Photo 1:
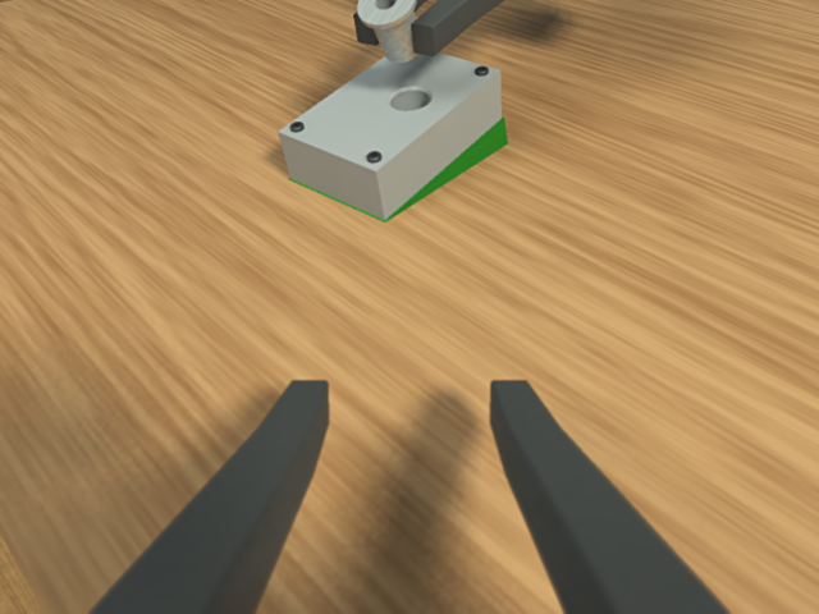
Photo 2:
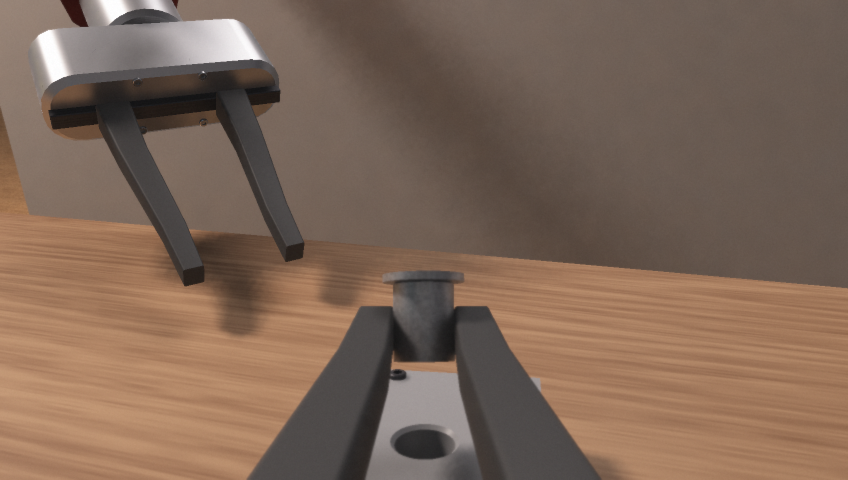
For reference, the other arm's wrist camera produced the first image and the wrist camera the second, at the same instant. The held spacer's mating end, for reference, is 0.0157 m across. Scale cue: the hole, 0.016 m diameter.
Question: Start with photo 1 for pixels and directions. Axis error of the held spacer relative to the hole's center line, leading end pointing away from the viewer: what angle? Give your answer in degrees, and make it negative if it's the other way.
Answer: 18
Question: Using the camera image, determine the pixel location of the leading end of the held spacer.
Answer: (403, 46)
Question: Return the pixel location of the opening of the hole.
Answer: (410, 98)
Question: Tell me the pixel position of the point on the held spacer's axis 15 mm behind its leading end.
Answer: (391, 16)
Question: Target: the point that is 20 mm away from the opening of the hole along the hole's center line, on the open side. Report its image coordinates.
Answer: (404, 51)
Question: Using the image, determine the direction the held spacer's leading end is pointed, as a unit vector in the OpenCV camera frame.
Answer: [0.27, 0.40, 0.88]
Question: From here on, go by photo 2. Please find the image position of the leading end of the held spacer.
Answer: (424, 361)
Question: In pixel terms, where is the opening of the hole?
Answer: (424, 440)
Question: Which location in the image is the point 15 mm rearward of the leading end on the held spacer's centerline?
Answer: (423, 302)
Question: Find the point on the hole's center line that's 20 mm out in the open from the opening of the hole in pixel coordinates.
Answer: (424, 369)
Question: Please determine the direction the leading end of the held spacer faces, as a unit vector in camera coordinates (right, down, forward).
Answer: [0.01, 0.99, -0.15]
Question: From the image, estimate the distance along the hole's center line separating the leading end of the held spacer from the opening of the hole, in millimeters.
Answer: 22.1
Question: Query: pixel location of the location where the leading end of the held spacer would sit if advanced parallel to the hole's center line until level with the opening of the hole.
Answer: (424, 440)
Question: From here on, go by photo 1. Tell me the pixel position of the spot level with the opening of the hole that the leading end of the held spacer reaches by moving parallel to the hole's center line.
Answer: (410, 98)
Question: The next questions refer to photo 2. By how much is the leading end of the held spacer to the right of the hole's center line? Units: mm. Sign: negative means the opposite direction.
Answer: -0.1
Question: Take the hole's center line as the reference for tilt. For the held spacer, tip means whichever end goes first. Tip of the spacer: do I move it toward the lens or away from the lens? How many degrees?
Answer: Away from the lens, 21°
